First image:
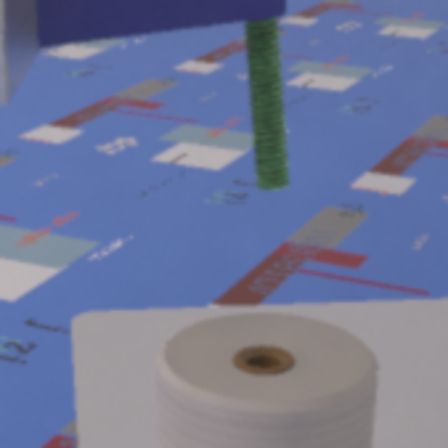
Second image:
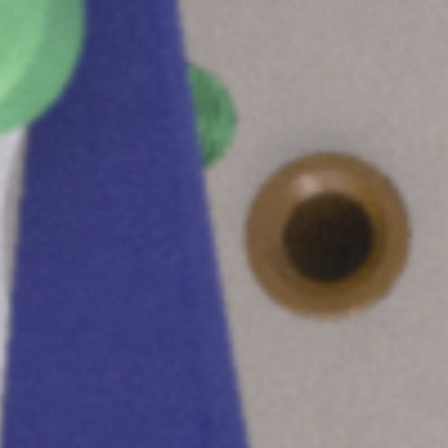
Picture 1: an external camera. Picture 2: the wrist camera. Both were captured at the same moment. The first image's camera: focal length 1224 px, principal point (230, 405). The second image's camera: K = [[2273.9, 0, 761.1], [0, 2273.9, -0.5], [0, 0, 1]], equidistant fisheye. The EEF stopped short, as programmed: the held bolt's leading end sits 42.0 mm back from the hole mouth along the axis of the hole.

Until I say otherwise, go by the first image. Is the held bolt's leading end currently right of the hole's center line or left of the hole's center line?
Right

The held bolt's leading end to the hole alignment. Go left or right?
Left

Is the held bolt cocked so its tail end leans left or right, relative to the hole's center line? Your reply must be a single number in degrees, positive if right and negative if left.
-6

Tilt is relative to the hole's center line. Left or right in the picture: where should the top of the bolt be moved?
Right

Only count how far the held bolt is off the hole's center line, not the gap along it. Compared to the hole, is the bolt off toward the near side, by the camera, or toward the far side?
Toward the far side, 2.3 mm.
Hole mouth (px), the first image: (263, 357)
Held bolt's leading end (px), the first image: (273, 185)
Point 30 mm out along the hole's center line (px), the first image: (268, 239)
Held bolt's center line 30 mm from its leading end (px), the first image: (263, 50)
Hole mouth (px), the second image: (325, 234)
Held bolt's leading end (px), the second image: (185, 122)
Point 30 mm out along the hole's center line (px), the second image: (252, 166)
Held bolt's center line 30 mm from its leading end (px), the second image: (58, 63)
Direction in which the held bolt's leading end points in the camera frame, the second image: [0.00, 0.17, 0.99]
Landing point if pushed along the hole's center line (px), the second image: (300, 225)
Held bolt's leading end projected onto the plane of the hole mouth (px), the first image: (266, 353)
